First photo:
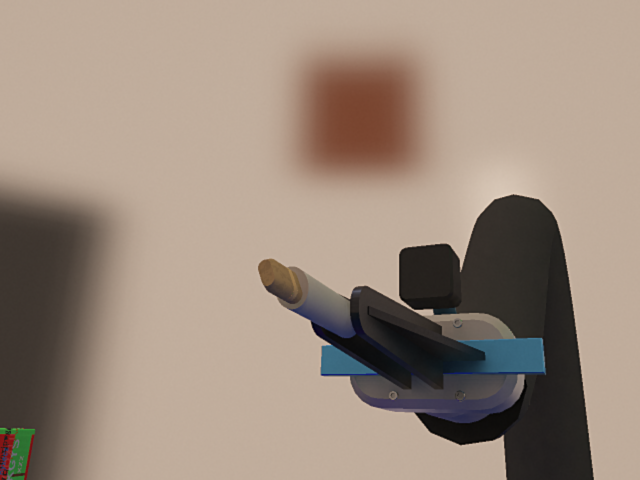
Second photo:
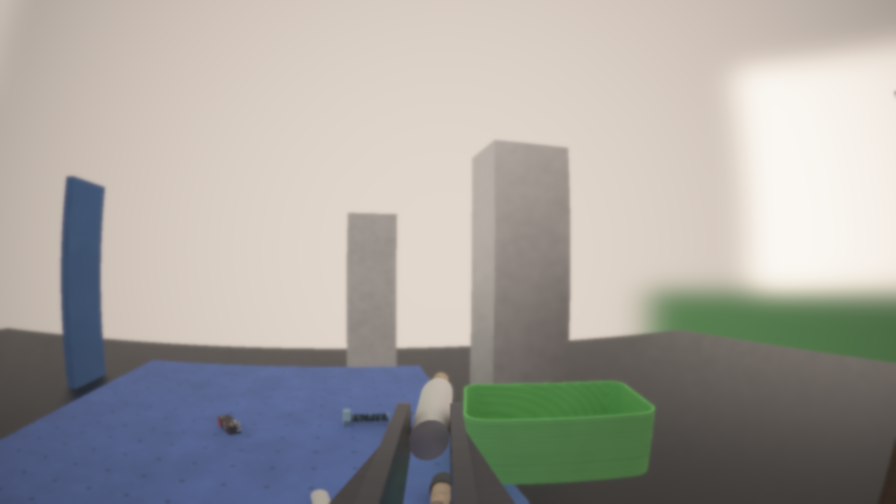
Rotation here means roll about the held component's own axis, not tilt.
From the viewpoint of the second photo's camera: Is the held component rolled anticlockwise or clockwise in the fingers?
clockwise
